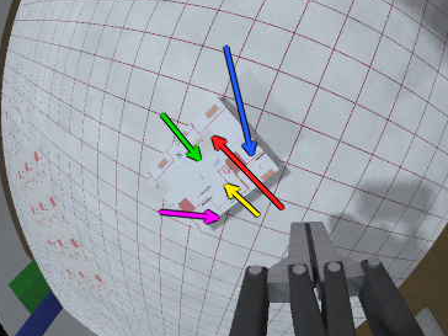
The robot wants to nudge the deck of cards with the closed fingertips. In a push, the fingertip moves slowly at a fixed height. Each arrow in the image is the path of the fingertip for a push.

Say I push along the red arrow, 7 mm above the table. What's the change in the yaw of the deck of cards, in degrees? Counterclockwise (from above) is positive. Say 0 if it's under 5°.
45
